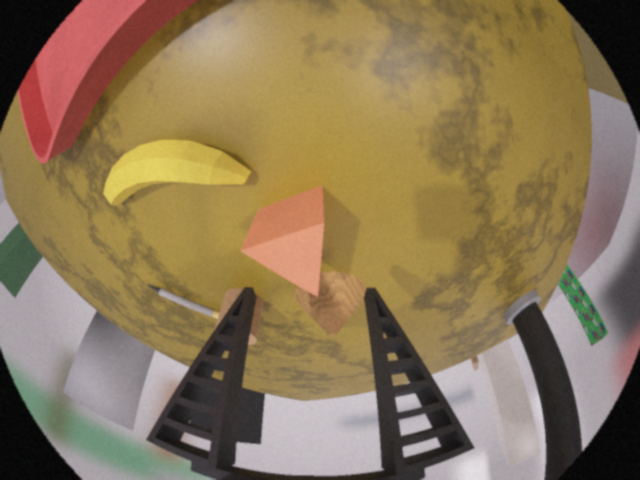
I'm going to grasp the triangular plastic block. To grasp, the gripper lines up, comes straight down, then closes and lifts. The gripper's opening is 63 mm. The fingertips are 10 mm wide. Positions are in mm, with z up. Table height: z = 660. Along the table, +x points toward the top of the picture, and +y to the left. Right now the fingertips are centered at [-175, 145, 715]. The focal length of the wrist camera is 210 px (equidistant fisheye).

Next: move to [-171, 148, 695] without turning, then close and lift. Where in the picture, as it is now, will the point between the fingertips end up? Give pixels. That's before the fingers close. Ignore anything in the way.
[305, 264]

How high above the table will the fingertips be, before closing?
35 mm

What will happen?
It's held firmly, and lifts cleanly.
